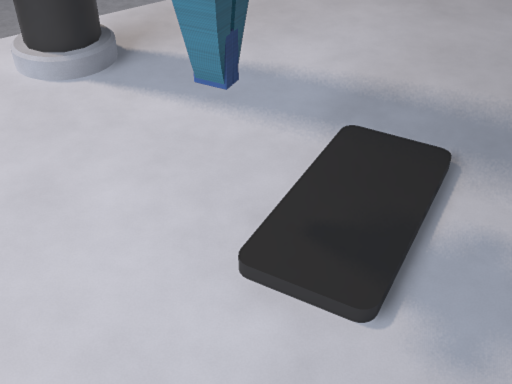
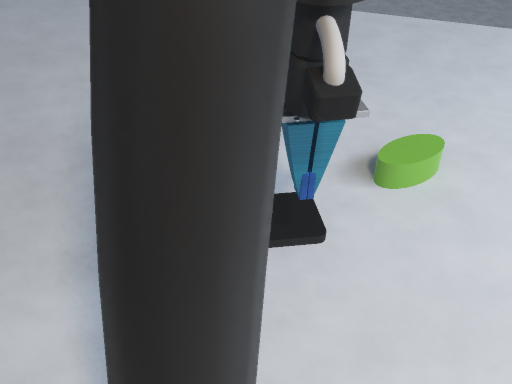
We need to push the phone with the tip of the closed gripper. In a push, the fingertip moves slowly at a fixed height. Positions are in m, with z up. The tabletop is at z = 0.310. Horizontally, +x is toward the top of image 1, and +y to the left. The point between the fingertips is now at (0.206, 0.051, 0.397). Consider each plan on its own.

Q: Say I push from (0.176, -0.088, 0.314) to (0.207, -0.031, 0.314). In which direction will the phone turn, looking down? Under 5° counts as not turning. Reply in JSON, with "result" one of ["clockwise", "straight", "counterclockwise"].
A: {"result": "straight"}

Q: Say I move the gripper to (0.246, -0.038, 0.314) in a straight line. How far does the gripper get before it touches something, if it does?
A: About 0.121 m

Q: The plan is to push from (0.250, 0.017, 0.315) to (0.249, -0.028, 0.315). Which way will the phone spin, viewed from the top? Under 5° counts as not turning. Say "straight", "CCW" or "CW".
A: CW

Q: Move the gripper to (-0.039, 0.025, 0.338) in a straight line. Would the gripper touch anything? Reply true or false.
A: true

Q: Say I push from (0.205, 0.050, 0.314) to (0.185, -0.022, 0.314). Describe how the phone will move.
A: It slides, and turns counterclockwise by about 25° (seen from above).

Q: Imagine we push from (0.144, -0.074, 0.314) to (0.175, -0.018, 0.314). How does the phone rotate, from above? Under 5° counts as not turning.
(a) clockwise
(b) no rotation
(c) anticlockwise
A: a

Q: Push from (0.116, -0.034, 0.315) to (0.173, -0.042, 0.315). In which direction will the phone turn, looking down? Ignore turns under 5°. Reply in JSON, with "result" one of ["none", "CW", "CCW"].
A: {"result": "CW"}

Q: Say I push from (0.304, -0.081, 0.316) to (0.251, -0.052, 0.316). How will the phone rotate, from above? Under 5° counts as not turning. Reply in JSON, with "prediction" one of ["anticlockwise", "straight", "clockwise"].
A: {"prediction": "straight"}

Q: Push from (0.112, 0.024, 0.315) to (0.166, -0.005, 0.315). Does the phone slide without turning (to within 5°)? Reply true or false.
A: true

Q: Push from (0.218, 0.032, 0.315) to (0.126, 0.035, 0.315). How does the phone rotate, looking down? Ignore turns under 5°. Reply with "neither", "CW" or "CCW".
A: CCW

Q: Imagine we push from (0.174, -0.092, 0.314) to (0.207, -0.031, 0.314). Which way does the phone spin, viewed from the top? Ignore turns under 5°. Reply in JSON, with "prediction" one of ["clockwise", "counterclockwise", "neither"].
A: {"prediction": "neither"}

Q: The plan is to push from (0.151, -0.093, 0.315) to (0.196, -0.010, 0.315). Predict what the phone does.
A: It slides, and turns clockwise by about 25° (seen from above).

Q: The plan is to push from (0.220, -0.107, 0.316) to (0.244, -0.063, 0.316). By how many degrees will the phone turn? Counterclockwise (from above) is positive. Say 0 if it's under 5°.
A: 18

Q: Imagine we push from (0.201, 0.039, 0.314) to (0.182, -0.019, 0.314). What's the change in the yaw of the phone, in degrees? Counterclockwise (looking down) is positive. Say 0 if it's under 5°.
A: 25

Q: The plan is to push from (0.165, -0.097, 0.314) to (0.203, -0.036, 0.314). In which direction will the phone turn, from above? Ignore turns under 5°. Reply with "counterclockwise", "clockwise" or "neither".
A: neither
